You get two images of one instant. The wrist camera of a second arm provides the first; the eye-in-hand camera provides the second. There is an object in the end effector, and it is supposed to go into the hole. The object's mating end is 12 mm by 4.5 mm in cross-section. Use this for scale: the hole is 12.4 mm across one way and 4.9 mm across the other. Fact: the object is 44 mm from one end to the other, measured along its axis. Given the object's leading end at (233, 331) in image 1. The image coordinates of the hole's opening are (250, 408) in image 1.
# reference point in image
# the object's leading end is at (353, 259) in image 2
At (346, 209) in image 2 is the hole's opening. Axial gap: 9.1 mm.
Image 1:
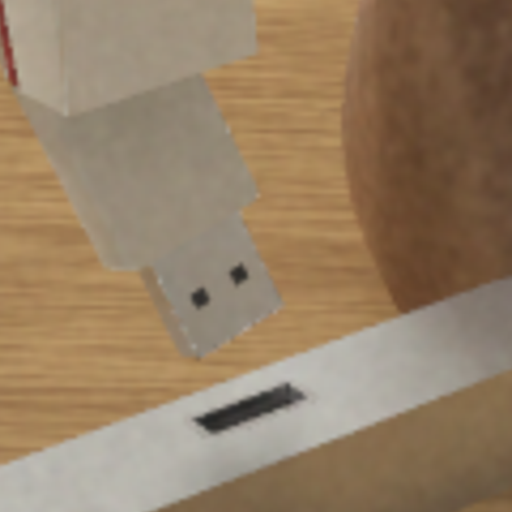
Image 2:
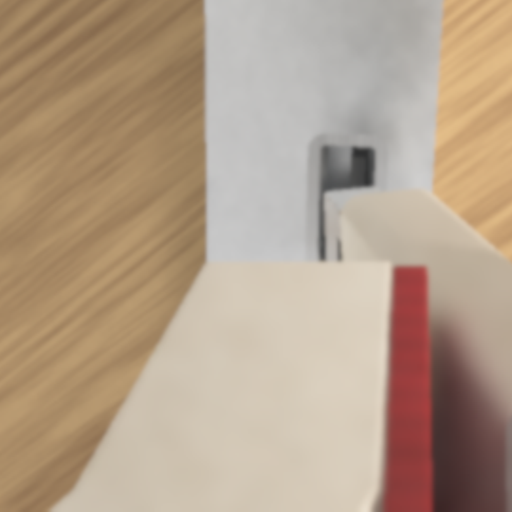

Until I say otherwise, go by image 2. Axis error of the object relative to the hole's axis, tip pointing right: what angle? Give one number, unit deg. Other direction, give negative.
-15
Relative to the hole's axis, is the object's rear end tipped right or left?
right
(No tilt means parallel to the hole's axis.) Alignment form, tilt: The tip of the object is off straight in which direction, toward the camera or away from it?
The tip is off straight by 12° away from the camera.
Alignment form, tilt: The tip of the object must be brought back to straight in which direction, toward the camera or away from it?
The tip must be brought back 12° toward the camera.
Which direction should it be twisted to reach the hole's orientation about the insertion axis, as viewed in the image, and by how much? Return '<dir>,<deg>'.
clockwise,3
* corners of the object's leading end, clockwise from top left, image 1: (180, 357), (266, 303), (286, 305), (198, 360)
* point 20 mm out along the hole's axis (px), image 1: (224, 243)
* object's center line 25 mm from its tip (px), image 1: (129, 124)
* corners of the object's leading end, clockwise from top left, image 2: (323, 191), (377, 185), (381, 325), (328, 333)
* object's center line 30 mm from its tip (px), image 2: (471, 418)
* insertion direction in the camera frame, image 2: [0.00, -0.32, 0.95]
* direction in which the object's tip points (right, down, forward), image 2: [-0.28, -0.13, 0.95]
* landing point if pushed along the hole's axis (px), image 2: (358, 209)
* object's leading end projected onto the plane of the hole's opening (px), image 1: (245, 405)
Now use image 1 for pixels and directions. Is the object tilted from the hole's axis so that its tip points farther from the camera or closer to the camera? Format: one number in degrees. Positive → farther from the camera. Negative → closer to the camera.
-10
